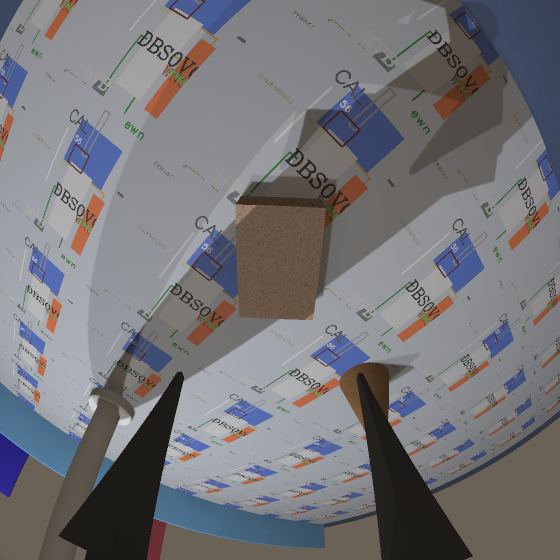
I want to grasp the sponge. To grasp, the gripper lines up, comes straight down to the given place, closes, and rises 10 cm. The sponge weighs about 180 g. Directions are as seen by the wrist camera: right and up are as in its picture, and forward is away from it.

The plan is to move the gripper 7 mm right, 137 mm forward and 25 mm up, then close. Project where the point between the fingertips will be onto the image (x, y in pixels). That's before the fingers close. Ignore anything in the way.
(280, 306)

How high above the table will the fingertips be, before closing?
11 mm

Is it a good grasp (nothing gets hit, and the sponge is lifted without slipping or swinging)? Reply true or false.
true

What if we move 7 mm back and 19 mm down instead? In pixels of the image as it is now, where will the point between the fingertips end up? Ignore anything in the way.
(268, 414)

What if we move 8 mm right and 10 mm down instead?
(283, 394)

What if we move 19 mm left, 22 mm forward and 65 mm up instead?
(237, 256)

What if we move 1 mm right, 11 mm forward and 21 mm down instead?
(270, 404)

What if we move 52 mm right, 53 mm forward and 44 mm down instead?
(340, 406)

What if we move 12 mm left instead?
(245, 377)

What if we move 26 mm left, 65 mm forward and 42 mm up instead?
(237, 293)

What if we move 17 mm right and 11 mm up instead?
(301, 358)
